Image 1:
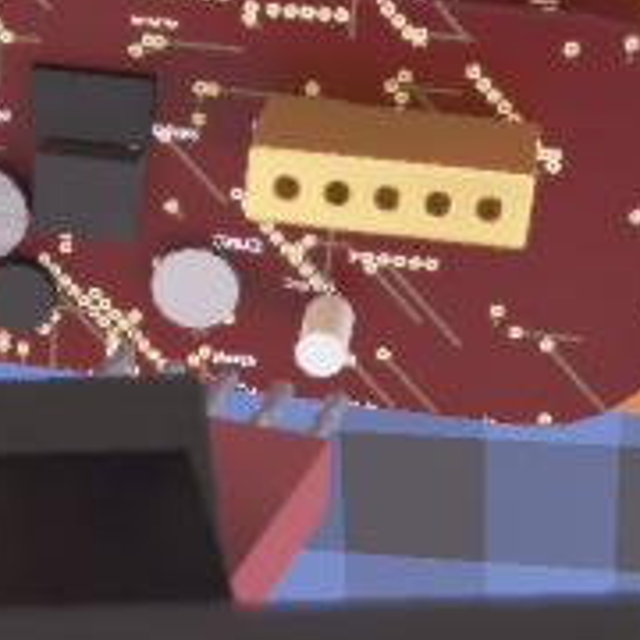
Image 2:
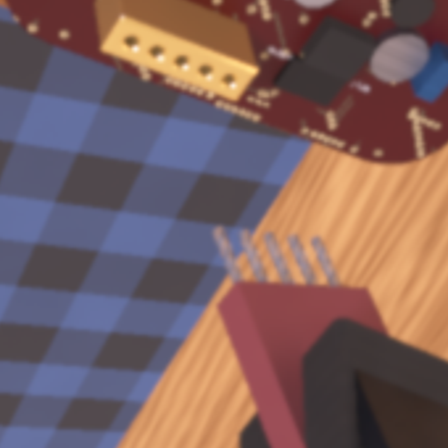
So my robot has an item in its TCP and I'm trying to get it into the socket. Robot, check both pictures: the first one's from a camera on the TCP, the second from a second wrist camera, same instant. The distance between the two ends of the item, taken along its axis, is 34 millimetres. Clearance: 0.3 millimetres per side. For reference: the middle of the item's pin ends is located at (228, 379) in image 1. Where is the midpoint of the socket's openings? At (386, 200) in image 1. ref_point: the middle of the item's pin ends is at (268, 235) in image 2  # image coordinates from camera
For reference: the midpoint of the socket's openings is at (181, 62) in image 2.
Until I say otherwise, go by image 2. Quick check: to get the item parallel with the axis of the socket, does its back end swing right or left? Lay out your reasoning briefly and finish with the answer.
Tip at (268, 235)
10 mm back along its center line: (298, 306)
If it were straight, that would be at (284, 302)
The difference has a component of 13.4 px right
At about 9.16 px/mm, that's 13.4 / 9.16 = 1.5 mm
Its back end leans asin(1.5 / 10) = 9° that way, so its tip points left
=> left
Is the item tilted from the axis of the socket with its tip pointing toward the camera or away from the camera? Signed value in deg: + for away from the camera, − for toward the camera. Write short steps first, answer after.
If it were straight, the item would be seen about 48° from end-on
It's seen about 58° from end-on
Its back end leans 58 - 48 = 10° away from the camera, so its tip points toward the camera
=> -10
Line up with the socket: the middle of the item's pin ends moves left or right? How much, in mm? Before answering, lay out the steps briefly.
Tip at (268, 235), socket at (181, 62)
Gap along the axis ≈ 26.8 mm
Pushed straight in, it lands at (231, 80)
Its miss has a component of 44.2 px right
Scale that way ≈ 8.02 px/mm
Offset = 44.2 / 8.02 = 5.5 mm
=> 5.5 mm left
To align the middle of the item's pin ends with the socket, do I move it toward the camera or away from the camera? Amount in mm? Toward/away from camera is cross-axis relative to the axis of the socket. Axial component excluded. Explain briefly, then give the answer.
Image 2: tip at (268, 235), socket at (181, 62)
Image 1: tip at (228, 379), socket at (386, 200)
Let g be the gap along the axis, d the offset away from image 2's camera, and s the offset to the right in image 2
s ≈ 5.5 mm
In image 2 it looks 20.6 mm out along the axis: 0.64 g + 0.77 d - 0.02 s = 20.6
In image 1 it looks 12.2 mm out along the axis: 0.43 g - 0.63 d + 0.64 s = 12.2
Solving: g = 26.9 mm, d = 4.6 mm
=> 4.6 mm toward
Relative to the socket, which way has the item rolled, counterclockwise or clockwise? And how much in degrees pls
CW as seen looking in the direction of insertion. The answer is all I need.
2 deg counterclockwise
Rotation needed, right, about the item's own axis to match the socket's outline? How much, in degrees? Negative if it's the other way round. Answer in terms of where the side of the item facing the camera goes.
2
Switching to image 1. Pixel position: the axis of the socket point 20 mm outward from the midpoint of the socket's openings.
(358, 338)
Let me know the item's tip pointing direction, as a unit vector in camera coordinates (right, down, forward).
[0.41, -0.50, 0.76]
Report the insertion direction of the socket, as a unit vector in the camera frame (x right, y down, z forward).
[0.21, -0.57, 0.80]
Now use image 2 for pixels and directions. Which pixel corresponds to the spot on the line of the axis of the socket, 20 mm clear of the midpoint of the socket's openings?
(205, 175)
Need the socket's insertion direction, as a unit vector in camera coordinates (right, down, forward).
[-0.16, -0.79, 0.59]
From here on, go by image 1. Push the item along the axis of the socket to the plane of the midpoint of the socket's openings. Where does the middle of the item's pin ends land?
(282, 190)
